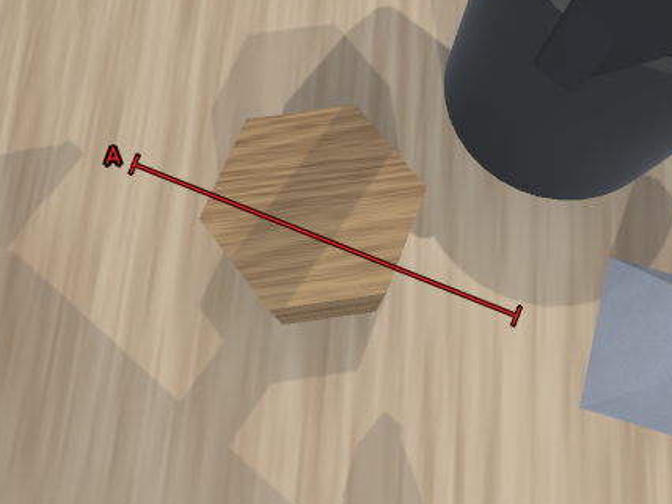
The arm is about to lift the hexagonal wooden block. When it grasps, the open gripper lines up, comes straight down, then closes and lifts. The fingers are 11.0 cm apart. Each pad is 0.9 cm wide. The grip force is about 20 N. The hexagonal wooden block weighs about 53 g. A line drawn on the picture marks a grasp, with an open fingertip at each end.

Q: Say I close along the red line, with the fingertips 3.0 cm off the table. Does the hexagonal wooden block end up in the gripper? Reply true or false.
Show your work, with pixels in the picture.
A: Open fingertips: [134, 164] and [516, 315]
Way in: clear.
The fingers overlap it by 1.0 cm from their tips.
Width at the pads: 5.0 cm
Once gripped, the pads press on it head-on.
Weight: about 53 g
Center of mass: [316, 223], 0.6 cm horizontally from the middle of where it's gripped
The pads can hold that.
Answer: true
